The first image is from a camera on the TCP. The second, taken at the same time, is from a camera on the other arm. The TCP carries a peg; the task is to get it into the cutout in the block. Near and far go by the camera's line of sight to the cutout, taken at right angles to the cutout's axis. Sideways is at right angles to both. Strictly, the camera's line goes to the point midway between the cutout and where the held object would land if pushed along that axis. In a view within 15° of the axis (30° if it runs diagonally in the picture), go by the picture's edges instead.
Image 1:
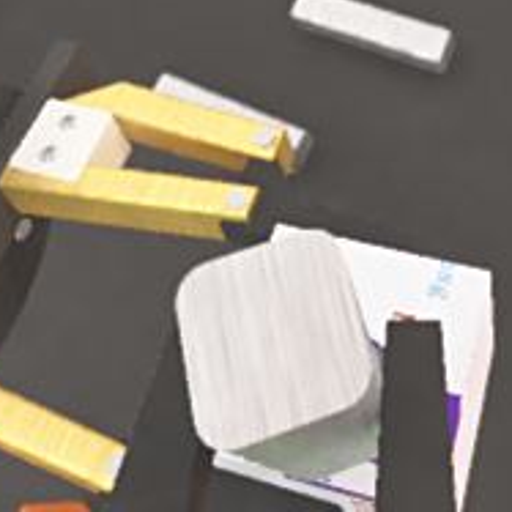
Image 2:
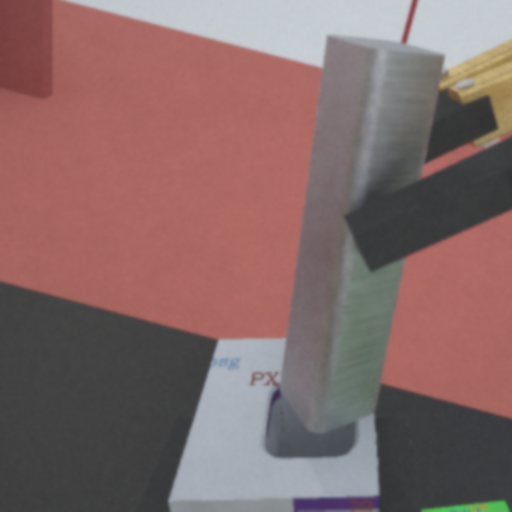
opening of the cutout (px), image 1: (323, 386)
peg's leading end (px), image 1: (335, 409)
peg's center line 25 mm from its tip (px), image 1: (321, 393)
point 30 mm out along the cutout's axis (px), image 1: (296, 325)
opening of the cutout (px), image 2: (311, 415)
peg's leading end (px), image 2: (327, 395)
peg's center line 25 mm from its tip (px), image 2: (343, 300)
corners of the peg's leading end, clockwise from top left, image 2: (274, 380), (340, 360), (382, 410), (311, 437)
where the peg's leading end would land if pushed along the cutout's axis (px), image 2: (327, 401)
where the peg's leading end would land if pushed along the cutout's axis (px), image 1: (336, 413)
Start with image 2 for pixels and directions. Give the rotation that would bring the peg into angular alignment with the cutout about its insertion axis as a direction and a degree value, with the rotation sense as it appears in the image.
clockwise 32 deg
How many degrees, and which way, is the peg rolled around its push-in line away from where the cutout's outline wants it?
32° counterclockwise.
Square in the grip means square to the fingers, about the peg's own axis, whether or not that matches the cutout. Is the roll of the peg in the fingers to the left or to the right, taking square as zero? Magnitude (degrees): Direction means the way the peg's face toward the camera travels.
18 deg right
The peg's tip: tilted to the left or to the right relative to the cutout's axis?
left
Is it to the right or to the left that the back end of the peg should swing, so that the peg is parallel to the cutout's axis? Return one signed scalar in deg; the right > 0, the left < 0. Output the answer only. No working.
-9
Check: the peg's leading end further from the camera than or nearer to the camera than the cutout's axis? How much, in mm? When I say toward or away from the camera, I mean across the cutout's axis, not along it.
3 mm further
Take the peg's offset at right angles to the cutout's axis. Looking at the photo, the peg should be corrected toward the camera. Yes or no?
Yes
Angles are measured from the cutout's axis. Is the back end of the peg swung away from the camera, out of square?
Yes
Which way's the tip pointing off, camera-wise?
Toward the camera.
